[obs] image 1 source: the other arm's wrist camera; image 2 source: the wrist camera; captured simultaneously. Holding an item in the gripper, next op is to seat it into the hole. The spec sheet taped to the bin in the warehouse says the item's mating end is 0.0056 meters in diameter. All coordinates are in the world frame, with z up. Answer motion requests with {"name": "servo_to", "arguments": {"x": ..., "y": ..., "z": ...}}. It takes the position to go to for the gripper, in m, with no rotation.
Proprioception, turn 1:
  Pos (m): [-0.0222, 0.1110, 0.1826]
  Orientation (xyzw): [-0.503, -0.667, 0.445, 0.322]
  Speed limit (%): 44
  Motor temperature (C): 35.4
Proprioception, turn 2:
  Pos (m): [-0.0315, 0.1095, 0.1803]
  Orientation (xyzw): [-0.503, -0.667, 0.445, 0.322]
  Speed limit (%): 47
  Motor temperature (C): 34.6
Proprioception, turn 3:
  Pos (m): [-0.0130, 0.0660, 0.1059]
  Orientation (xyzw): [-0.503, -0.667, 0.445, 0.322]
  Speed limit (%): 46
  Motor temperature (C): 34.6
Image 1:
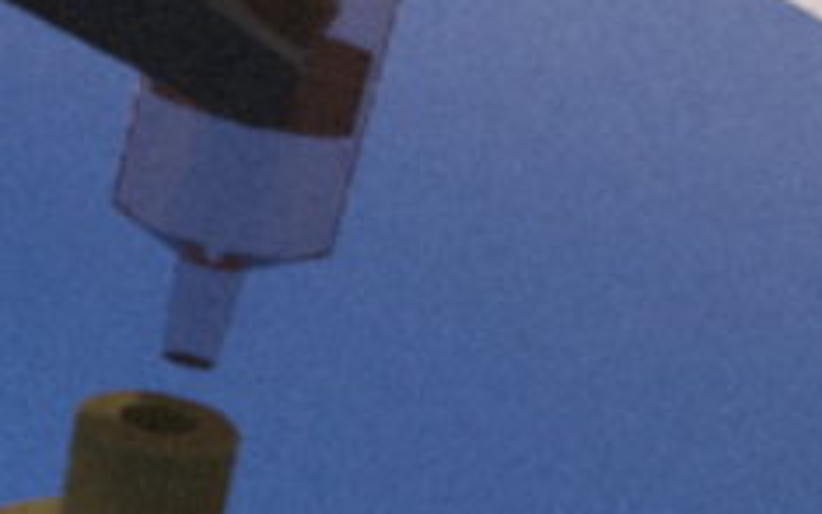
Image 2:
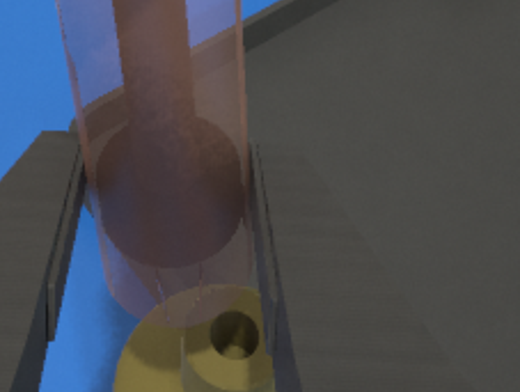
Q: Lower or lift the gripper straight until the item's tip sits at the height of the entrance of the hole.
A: {"name": "servo_to", "arguments": {"x": -0.0130, "y": 0.0660, "z": 0.1029}}
